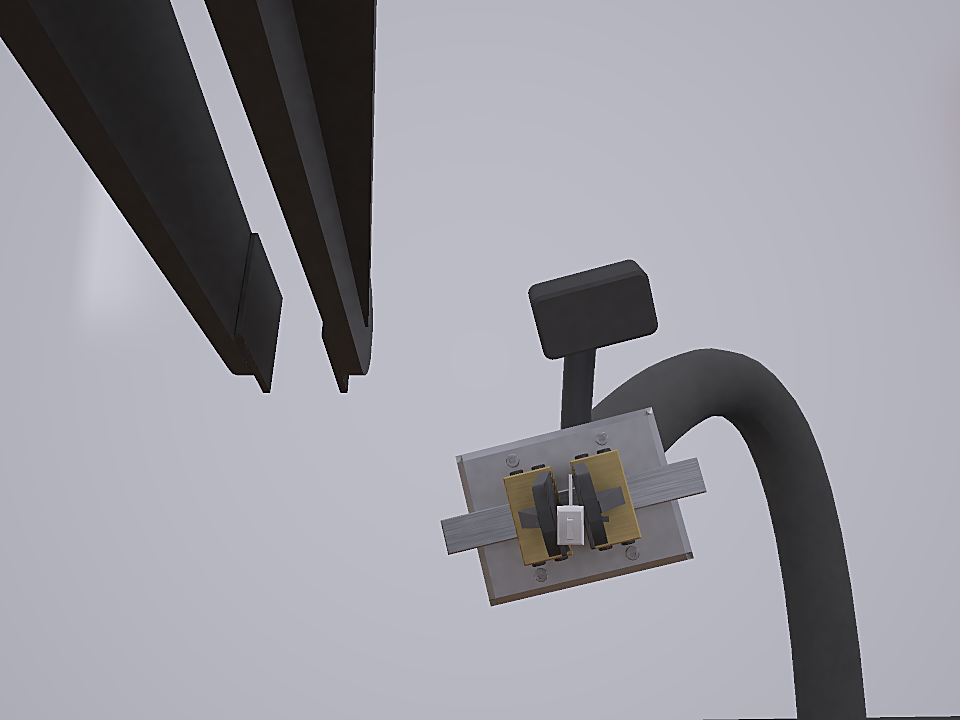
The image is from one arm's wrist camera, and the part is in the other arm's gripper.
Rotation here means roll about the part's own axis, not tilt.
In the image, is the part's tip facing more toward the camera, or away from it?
Toward
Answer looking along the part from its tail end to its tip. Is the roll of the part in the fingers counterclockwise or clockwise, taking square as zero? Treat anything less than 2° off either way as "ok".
Counterclockwise
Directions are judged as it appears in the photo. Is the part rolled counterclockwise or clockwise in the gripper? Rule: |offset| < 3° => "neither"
Clockwise
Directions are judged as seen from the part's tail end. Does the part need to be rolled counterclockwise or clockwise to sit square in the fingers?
Clockwise
